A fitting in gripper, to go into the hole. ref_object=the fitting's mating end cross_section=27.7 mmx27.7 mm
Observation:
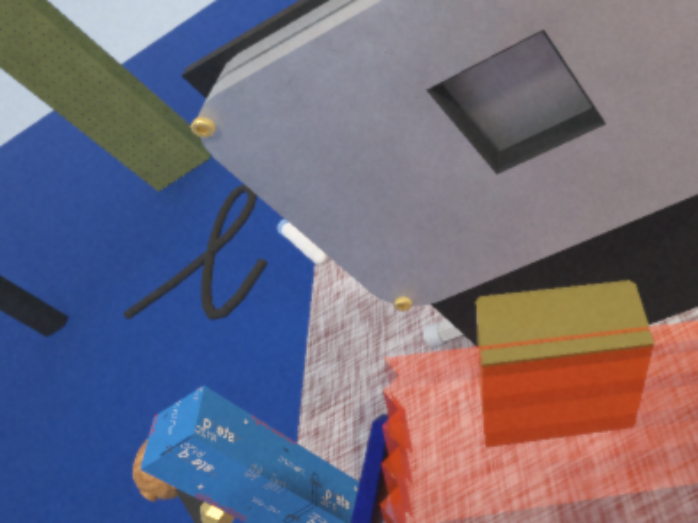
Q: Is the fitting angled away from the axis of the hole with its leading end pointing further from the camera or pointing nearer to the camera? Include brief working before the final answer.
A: If it were straight, the fitting would be seen about 55° from end-on
It's seen about 58° from end-on
Its tail end leans 58 - 55 = 3° further from the camera, so its leading end points nearer to the camera
Final answer: nearer

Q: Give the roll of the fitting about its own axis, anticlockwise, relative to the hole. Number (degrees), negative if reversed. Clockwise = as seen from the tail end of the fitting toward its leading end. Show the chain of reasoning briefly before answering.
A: Across its leading end, its midline runs from [481, 340] to [621, 323]
Matched to the hole, that would run from [491, 359] to [615, 303]
So it's rolled about 31° clockwise
Final answer: -31

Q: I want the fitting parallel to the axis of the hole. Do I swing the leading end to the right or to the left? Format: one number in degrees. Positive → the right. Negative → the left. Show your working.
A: Leading end at [552, 331]
30 mm back along its center line: [585, 506]
If it were straight, that would be at [565, 504]
The difference has a component of 20.0 px to the right
At about 6.62 px/mm, that's 20.0 / 6.62 = 3.0 mm
Its tail end leans asin(3.0 / 30) = 6° that way, so its leading end points to the left
Final answer: 6

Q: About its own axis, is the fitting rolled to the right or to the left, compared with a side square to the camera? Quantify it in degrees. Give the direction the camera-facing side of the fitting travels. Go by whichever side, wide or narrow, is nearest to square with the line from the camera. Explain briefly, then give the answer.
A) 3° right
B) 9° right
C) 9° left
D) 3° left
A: Across its leading end, its midline runs from [481, 340] to [621, 323]
Square to the camera, that would run from [482, 346] to [621, 317]
So it's rolled about 9° to the right
Final answer: B

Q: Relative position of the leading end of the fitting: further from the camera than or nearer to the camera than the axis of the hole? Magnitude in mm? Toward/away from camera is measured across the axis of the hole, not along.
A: 8.0 mm further

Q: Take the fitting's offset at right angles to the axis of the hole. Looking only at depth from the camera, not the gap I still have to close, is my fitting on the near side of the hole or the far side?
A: It's on the far side.
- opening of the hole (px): [518, 107]
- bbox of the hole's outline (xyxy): [431, 33, 601, 171]

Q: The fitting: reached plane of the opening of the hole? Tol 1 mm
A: no
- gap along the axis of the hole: 58.5 mm
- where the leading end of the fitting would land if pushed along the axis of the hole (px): [536, 131]
